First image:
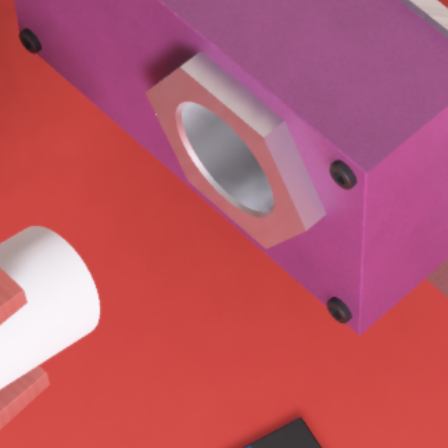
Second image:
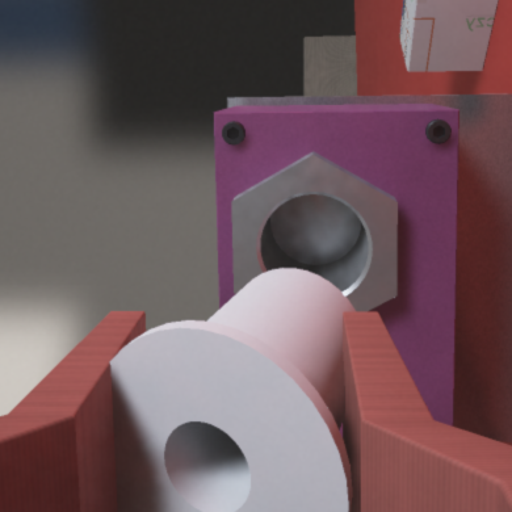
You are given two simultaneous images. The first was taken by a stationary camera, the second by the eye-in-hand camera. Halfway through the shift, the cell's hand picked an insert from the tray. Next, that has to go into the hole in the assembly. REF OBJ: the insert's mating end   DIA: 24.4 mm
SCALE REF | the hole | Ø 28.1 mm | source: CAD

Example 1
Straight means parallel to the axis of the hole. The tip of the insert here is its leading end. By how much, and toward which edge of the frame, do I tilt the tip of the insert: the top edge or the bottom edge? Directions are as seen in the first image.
6° toward the top edge
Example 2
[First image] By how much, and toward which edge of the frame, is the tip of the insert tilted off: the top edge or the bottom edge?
6° toward the bottom edge
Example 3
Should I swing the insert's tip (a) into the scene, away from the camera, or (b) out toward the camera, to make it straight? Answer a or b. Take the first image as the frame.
b
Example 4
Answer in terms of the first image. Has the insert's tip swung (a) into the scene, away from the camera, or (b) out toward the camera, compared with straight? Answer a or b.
a
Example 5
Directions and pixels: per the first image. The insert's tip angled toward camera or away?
away
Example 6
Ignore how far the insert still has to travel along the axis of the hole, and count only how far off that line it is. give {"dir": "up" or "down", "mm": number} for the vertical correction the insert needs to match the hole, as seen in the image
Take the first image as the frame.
{"dir": "down", "mm": 2.0}
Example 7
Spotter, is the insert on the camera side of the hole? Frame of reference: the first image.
Yes
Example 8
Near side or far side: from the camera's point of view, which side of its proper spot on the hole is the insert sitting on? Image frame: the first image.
Near side
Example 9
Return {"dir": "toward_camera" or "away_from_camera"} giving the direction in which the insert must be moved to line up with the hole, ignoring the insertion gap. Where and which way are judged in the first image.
{"dir": "away_from_camera"}
